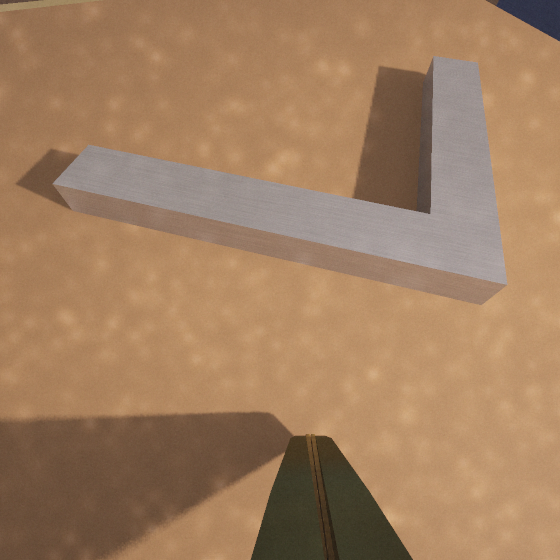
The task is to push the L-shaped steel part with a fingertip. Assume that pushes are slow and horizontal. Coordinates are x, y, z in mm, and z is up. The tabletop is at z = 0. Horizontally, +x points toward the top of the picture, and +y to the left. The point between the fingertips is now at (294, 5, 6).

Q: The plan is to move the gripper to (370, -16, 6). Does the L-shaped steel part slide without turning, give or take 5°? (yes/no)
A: yes

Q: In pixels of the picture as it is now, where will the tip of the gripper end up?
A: (356, 219)
